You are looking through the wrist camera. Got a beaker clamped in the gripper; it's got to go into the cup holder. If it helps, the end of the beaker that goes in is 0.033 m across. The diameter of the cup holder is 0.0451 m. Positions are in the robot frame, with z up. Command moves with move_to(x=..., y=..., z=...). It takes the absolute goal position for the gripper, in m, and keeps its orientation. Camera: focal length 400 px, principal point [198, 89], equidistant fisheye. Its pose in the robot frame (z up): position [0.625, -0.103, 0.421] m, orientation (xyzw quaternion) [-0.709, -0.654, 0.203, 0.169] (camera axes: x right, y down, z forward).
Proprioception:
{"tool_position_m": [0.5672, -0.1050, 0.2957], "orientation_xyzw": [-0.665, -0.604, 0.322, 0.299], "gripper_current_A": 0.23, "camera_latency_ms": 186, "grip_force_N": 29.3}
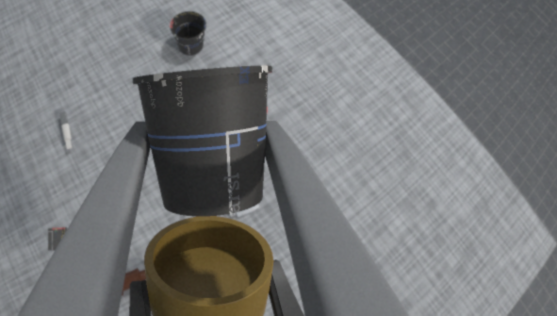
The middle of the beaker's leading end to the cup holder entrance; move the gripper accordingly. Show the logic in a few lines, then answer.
Now at [0.5672, -0.1050, 0.2957]
Move by [0.0144, -0.0038, -0.0337]
x: 0.5672 + 0.0144 = 0.5816
y: -0.1050 - 0.0038 = -0.1088
z: 0.2957 - 0.0337 = 0.2620
Answer: move_to(x=0.5816, y=-0.1088, z=0.2620)
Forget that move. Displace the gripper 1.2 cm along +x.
move_to(x=0.5792, y=-0.1050, z=0.2957)
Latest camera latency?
186 ms
